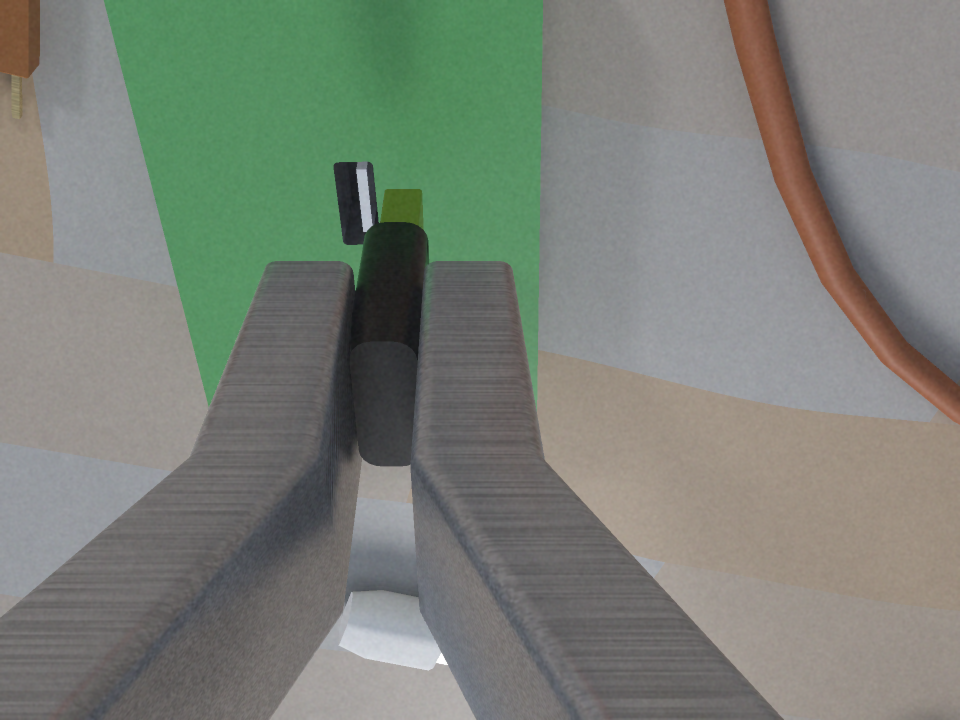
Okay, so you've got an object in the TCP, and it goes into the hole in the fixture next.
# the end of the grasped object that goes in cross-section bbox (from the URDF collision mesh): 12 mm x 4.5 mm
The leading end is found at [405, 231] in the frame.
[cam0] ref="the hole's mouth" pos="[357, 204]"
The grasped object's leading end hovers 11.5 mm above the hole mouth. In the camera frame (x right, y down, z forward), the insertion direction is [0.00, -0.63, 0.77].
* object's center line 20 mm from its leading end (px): [395, 330]
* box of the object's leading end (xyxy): [384, 188, 425, 271]
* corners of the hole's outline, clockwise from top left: [332, 162], [372, 161], [381, 244], [343, 245]
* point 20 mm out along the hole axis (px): [341, 291]
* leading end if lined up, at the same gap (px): [349, 251]
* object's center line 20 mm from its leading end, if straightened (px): [395, 330]
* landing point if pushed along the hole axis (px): [410, 184]
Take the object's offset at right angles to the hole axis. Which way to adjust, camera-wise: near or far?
Far.
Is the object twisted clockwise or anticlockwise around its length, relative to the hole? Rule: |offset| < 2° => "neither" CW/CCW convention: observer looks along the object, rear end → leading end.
neither
